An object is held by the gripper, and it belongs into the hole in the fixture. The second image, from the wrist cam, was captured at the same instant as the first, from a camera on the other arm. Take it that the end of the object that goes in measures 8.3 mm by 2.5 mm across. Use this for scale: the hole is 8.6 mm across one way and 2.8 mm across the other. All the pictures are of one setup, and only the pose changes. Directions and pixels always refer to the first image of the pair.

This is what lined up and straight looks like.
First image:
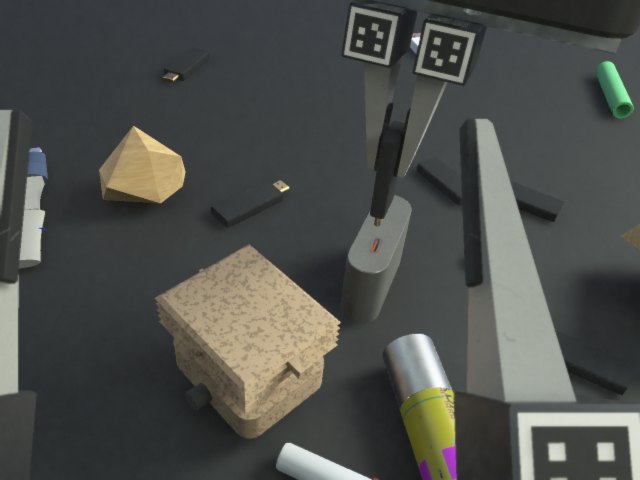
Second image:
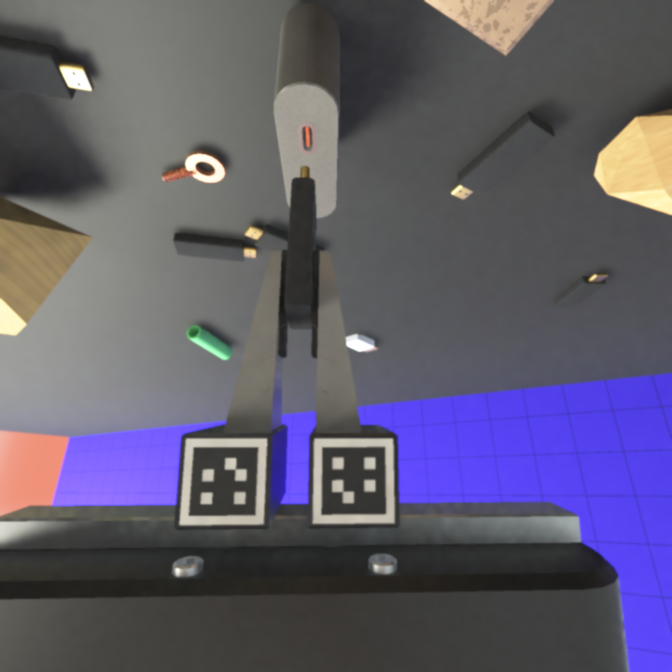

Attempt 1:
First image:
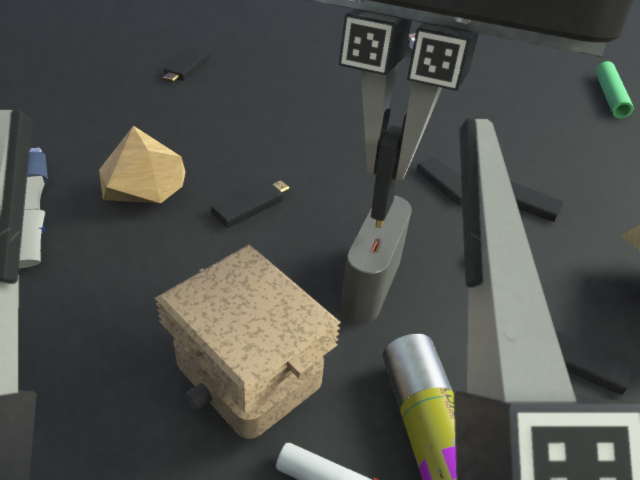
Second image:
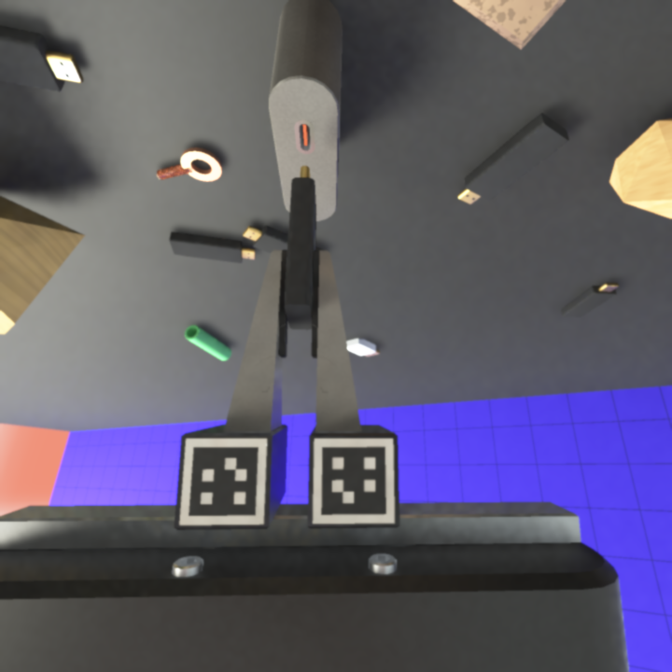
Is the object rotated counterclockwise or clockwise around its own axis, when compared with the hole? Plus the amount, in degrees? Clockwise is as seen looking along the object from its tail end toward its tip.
0.0 degrees
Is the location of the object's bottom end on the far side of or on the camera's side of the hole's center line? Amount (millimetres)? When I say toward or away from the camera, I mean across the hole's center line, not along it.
Far side, 5.3 mm
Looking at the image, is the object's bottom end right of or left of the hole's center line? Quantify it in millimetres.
Right, 0.6 mm
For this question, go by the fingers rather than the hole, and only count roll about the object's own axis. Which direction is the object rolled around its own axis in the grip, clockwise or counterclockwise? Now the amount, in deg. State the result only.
0.0 degrees

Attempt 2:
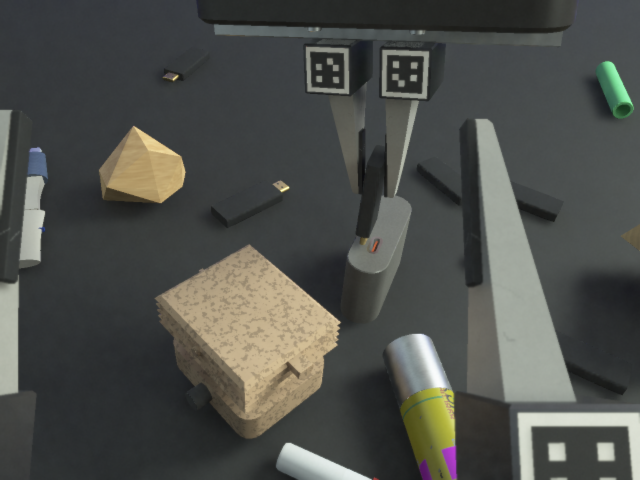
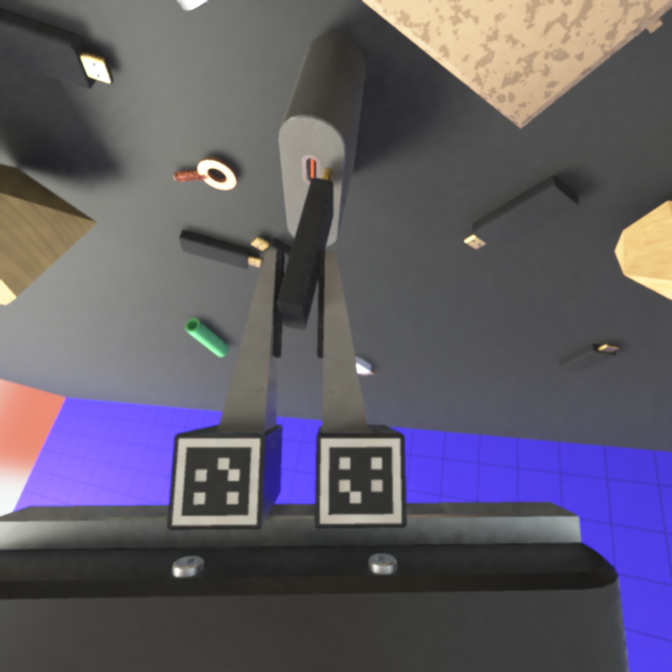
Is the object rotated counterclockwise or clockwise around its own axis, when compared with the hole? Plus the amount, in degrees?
Counterclockwise, 2.1 degrees
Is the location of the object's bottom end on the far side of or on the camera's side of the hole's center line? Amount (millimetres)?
Far side, 1.3 mm
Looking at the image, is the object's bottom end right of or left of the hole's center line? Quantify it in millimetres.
Left, 4.8 mm
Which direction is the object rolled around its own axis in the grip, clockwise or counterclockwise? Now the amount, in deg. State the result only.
Counterclockwise, 0.1 degrees

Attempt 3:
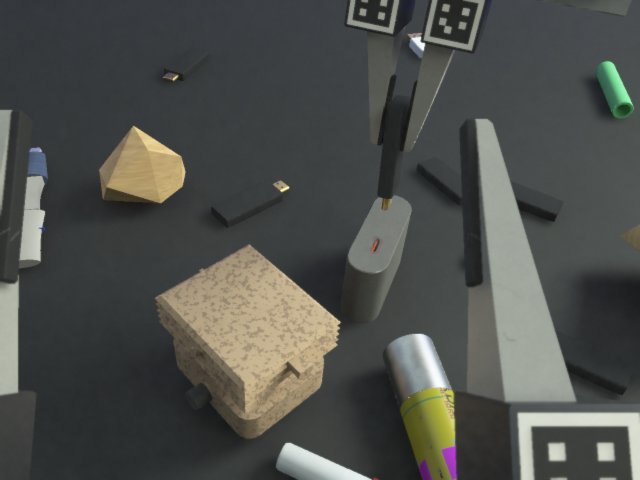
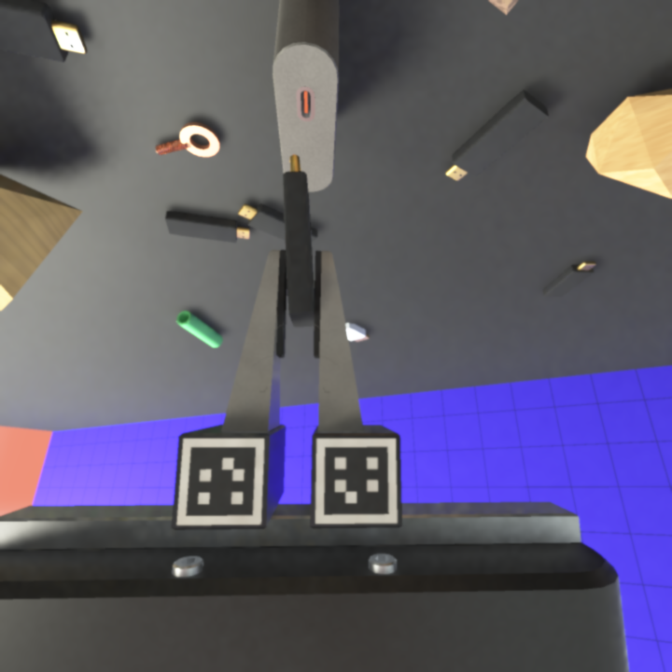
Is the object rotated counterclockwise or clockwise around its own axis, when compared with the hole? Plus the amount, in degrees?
Counterclockwise, 1.7 degrees
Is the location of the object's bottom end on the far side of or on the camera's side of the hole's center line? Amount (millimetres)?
Camera's side, 0.7 mm
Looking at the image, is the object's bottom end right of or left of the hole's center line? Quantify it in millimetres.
Right, 1.8 mm
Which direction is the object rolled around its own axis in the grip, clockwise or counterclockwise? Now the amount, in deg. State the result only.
Clockwise, 0.3 degrees
